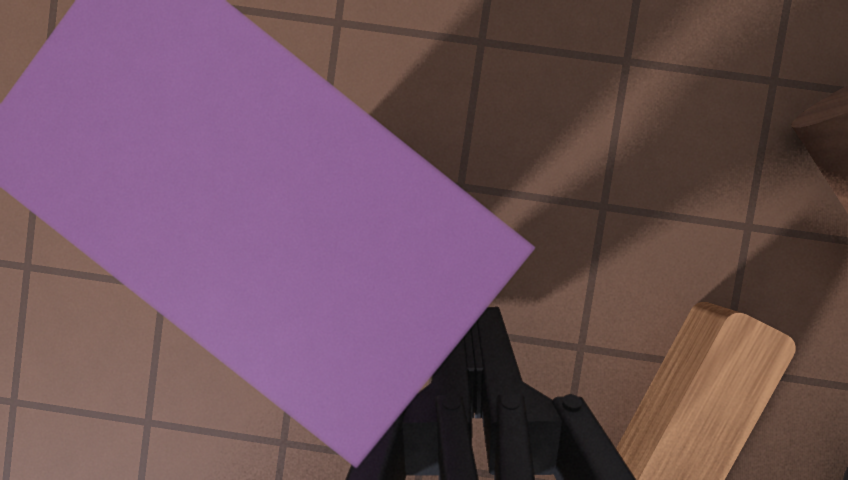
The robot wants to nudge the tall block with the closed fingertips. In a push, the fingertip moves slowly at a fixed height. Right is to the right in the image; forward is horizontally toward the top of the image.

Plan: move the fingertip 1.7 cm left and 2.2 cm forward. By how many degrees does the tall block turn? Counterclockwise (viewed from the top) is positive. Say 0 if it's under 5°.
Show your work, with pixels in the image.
The push goes from [468, 330] to [418, 265].
In the image, it goes mostly up.
The center of mass is at [351, 210]. Projected to the push's height, it's at [376, 212].
The push's line passes through the center of mass.
Pushing up, through the center of mass, slides it with almost no turn.
Answer: 0

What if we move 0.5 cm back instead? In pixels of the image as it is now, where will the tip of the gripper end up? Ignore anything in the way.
[467, 345]

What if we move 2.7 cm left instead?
[390, 329]
